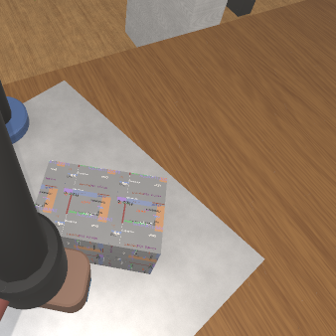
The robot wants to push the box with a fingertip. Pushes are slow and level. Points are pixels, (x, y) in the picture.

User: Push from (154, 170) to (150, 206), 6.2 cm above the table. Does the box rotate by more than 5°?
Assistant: Yes
